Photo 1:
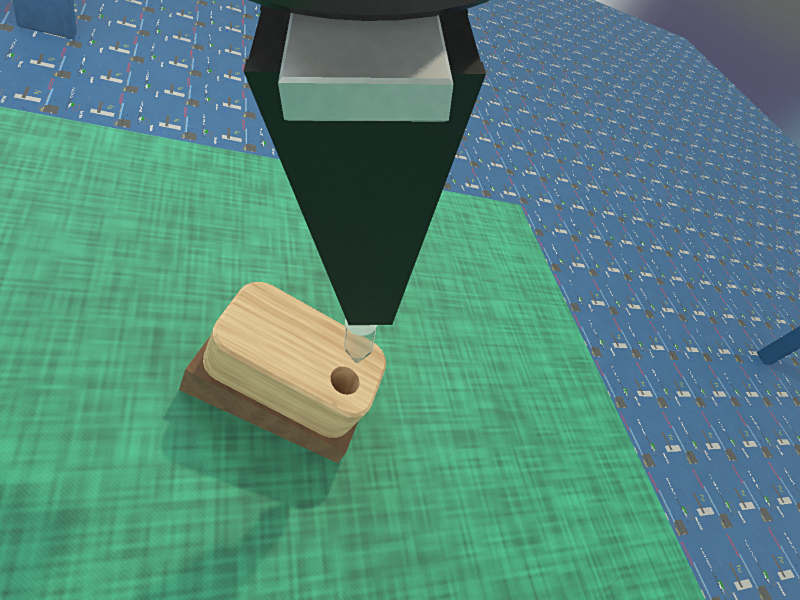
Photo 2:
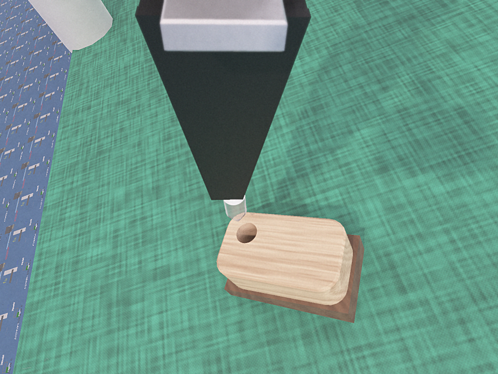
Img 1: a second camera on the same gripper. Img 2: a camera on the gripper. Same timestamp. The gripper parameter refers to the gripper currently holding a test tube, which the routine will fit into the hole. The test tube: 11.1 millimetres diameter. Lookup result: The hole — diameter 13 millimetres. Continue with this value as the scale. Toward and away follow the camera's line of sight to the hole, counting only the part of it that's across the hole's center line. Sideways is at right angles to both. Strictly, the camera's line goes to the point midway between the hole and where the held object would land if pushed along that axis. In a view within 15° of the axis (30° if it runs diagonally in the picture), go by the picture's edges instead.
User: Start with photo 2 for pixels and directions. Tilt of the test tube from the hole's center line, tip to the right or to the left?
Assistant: Left

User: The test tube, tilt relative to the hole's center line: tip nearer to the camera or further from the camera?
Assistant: Further
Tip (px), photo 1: x=357, y=360
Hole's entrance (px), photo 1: x=345, y=380
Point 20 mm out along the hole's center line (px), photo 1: x=363, y=357
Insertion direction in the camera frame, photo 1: [-0.44, 0.56, 0.70]
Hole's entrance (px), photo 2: x=246, y=232
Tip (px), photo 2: x=237, y=219
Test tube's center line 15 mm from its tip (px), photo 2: x=235, y=205
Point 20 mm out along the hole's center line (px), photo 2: x=232, y=216
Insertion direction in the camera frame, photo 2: [0.37, 0.54, 0.75]
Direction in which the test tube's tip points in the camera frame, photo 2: [0.05, 0.57, 0.82]
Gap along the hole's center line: 16.7 mm
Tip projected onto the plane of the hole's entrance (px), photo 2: x=248, y=232
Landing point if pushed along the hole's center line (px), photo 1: x=341, y=379
